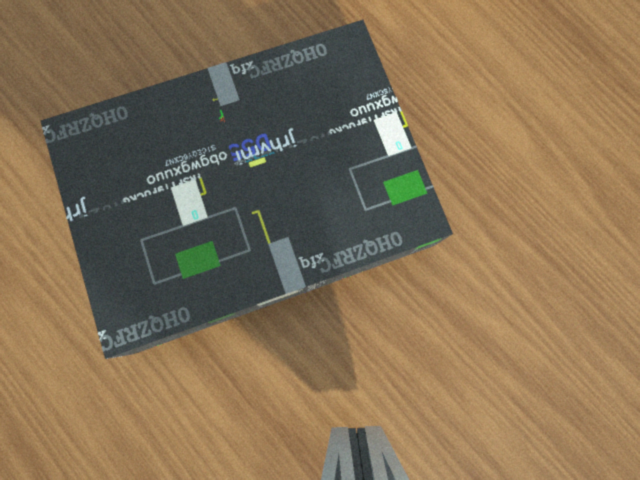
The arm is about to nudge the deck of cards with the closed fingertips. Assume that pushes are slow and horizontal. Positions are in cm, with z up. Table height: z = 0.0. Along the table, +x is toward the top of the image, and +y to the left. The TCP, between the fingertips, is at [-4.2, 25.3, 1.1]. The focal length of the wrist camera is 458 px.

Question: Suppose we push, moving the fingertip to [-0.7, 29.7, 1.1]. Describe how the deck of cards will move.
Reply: It slides, and turns clockwise by about 15° (seen from above).

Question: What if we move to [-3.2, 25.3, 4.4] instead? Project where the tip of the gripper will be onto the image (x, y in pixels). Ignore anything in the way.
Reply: [374, 417]
